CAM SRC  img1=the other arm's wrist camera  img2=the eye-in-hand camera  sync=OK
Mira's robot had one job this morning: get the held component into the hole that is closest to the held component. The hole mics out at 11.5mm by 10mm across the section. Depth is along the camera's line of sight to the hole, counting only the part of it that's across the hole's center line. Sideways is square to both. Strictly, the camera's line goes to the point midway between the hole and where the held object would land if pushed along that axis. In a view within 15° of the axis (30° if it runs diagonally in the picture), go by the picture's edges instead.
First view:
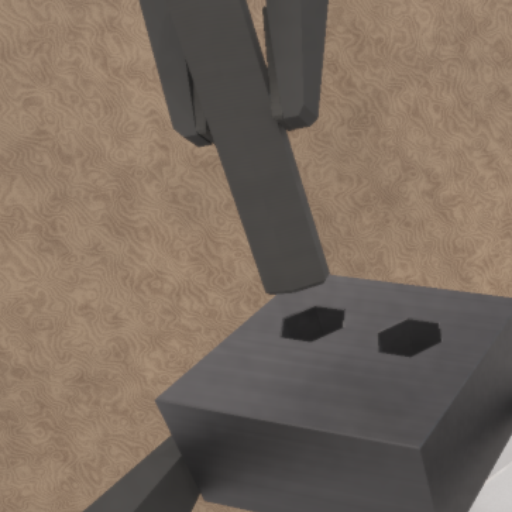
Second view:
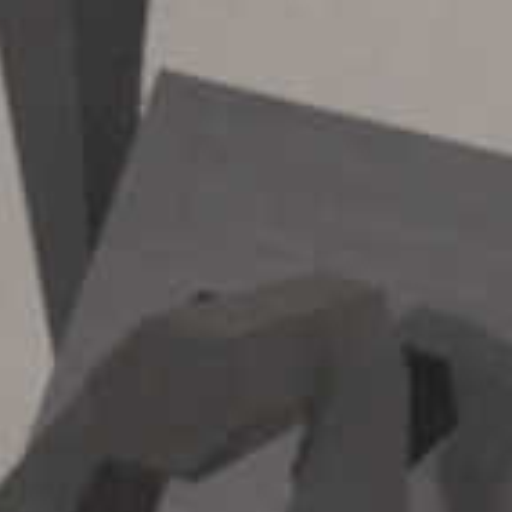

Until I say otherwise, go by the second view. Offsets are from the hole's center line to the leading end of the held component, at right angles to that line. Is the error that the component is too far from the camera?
Yes
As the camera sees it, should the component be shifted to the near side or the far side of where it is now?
the near side
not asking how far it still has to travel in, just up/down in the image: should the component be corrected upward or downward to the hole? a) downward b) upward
a
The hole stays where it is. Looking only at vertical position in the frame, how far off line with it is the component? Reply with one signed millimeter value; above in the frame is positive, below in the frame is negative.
+3.3 mm
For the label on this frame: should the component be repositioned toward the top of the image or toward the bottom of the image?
Bottom
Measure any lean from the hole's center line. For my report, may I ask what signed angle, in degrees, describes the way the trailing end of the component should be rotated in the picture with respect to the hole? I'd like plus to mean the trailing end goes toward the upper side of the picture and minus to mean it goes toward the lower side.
+10°
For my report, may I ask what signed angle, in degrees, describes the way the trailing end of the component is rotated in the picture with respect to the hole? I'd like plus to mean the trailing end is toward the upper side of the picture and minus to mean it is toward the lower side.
-10°
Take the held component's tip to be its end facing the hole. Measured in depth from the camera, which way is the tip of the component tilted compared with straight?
Away from the camera
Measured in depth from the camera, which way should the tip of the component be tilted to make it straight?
Toward the camera
